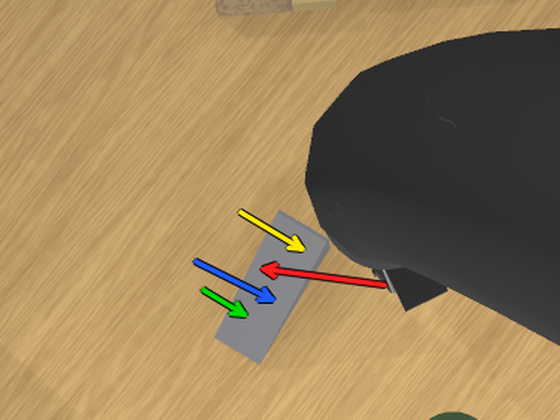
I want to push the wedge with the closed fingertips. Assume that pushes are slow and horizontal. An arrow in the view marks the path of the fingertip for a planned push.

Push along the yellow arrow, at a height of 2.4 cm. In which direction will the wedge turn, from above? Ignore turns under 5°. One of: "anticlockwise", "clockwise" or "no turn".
clockwise

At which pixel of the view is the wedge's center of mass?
[280, 273]

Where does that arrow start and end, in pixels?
From [240, 212] to [301, 248]
